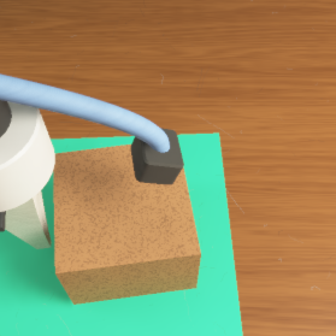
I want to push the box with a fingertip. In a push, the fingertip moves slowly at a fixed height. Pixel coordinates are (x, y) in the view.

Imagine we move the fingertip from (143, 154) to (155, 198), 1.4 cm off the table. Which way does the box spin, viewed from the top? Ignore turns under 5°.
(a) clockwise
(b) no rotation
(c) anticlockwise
a
